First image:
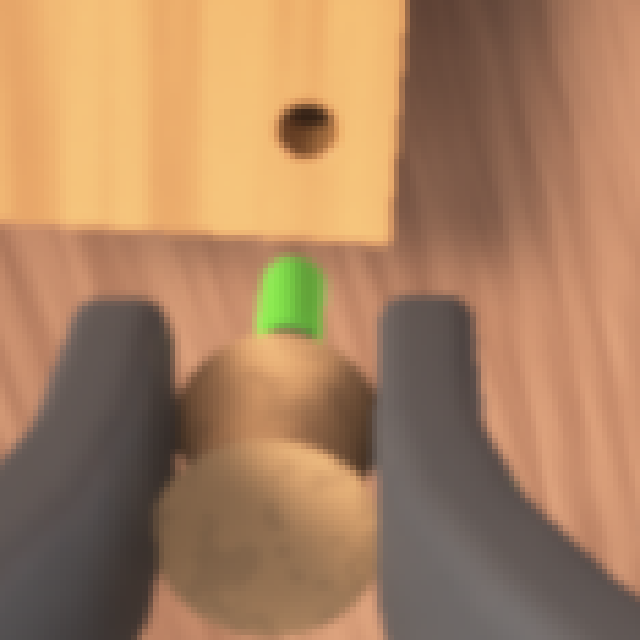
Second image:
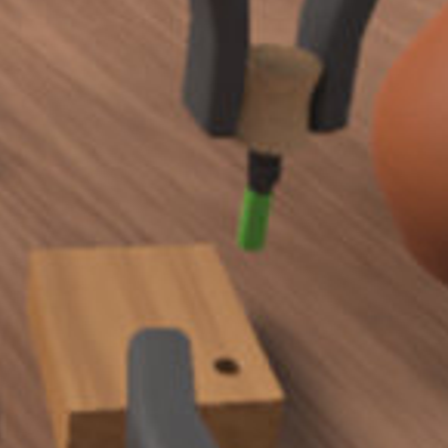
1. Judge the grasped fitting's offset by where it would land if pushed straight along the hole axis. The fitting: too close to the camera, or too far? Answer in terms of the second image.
Too close

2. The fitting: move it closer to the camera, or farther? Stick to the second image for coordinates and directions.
Farther

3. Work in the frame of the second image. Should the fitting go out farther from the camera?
Yes
